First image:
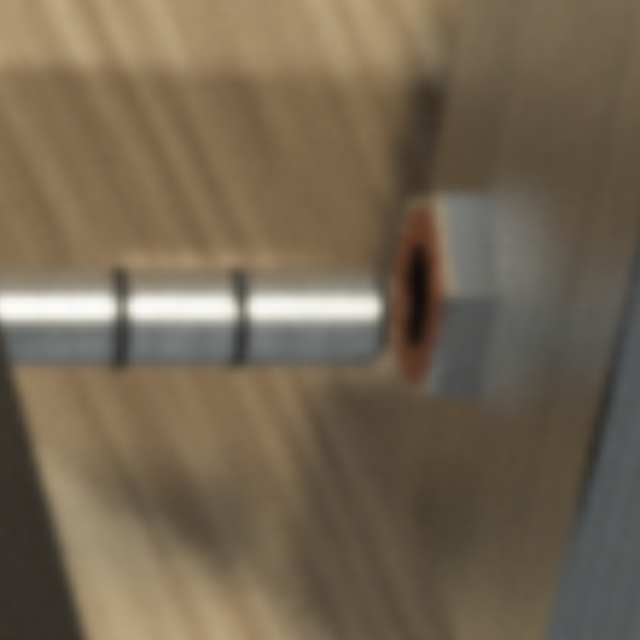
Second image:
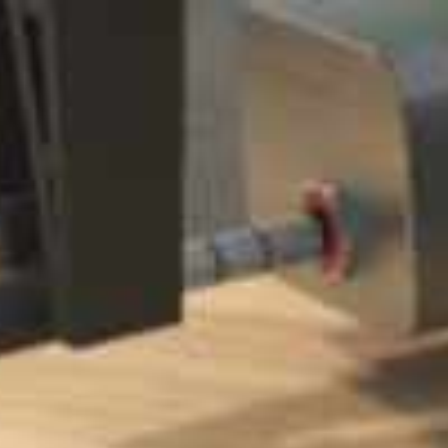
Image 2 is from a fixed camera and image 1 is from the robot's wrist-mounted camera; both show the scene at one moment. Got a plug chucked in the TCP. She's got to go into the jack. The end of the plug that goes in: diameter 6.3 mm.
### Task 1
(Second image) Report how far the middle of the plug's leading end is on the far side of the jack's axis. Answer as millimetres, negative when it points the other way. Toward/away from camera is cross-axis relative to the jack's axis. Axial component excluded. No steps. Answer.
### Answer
-2
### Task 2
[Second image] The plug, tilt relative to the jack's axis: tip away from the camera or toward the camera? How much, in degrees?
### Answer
Away, 3 degrees
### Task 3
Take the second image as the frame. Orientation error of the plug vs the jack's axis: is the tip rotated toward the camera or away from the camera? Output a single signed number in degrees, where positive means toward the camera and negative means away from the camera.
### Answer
-3
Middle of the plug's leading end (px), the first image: [382, 318]
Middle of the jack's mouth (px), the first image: [417, 295]
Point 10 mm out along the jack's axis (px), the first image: [260, 288]
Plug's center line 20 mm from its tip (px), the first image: [70, 318]
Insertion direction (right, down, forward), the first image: [1.00, 0.04, 0.03]
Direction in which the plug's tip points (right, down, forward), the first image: [1.00, 0.00, 0.00]
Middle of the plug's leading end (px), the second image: [315, 236]
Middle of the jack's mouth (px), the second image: [321, 231]
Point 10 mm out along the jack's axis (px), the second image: [257, 245]
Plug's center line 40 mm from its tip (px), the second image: [58, 301]
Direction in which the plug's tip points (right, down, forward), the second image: [0.82, -0.33, 0.47]
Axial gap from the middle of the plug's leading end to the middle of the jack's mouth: 2 mm
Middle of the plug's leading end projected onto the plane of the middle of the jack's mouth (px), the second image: [327, 233]
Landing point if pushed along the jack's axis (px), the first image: [412, 319]
